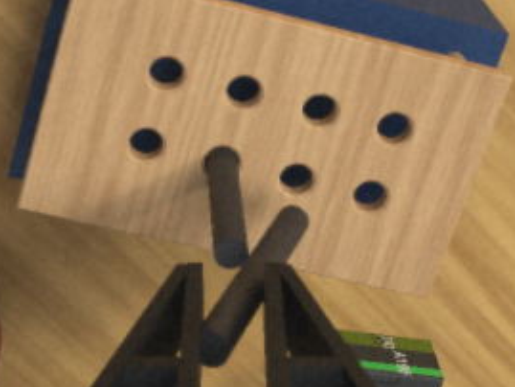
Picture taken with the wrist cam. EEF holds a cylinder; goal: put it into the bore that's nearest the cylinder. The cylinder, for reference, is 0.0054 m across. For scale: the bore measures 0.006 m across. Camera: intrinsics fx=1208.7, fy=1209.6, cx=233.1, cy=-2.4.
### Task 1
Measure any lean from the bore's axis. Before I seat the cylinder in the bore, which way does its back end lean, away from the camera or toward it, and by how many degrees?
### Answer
Toward the camera, by 11.9 degrees.

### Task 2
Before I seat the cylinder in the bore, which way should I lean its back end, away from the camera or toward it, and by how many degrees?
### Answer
Away from the camera, by 11.9 degrees.

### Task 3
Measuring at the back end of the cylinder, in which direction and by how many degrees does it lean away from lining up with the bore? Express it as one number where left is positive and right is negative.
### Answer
+17.6°

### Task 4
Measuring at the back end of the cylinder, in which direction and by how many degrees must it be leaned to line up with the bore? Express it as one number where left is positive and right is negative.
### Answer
-17.6°

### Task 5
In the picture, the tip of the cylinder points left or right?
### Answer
right

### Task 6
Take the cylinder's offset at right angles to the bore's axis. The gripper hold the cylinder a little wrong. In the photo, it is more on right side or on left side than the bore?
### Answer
Left side

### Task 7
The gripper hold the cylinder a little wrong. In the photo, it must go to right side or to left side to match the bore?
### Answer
Right side

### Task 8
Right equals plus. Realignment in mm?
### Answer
2 mm
